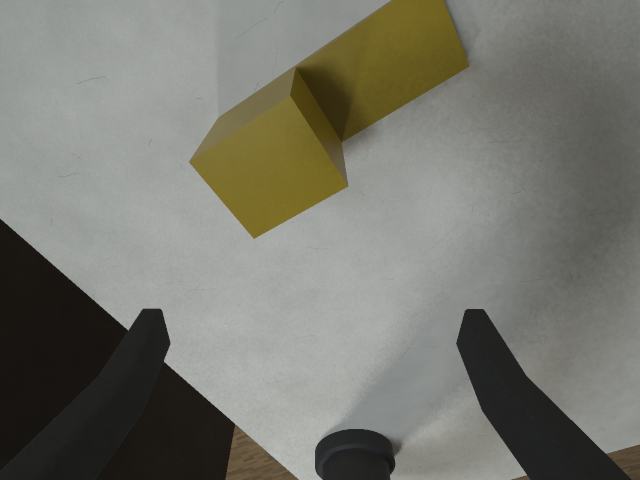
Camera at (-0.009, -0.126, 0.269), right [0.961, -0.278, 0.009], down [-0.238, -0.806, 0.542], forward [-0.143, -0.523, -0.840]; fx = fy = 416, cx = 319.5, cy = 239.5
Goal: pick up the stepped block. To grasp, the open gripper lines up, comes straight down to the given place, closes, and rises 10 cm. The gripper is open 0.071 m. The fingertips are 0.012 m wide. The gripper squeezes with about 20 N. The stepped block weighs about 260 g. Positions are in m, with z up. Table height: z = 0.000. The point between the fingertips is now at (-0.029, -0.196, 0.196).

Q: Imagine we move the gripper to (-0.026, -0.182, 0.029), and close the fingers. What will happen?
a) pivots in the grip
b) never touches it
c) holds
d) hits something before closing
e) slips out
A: d

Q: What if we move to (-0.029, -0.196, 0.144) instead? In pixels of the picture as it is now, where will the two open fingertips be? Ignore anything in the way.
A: (212, 218) and (416, 218)

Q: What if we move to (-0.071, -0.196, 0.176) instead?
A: (58, 307) and (298, 307)
